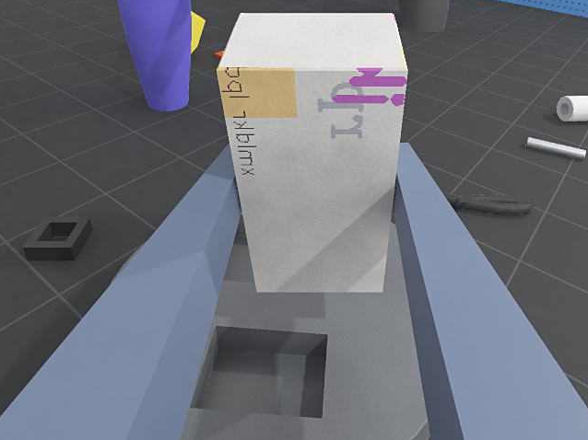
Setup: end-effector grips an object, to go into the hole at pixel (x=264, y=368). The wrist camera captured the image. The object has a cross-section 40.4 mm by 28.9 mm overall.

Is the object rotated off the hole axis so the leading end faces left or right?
Right
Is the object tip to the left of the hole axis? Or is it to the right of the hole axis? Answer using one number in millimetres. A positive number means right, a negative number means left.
18.4
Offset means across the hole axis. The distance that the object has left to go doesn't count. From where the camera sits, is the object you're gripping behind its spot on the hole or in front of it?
Behind
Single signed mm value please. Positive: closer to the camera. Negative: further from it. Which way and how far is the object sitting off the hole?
-20.5
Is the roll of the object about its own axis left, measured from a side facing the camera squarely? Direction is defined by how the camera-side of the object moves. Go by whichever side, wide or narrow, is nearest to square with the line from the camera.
Yes
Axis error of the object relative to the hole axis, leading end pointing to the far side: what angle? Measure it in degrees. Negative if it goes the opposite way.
9
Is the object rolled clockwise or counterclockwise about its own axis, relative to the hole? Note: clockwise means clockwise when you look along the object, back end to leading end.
Counterclockwise
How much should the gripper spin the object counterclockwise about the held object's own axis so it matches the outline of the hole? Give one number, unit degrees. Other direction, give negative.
-3
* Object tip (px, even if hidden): (320, 255)
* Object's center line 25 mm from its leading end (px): (319, 206)
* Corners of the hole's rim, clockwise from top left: (215, 325), (327, 334), (322, 418), (189, 407)
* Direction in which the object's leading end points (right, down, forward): [0.00, 0.79, 0.61]
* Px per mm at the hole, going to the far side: 2.8
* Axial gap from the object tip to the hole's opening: 31.0 mm
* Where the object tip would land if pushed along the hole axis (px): (317, 316)
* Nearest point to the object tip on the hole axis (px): (262, 305)
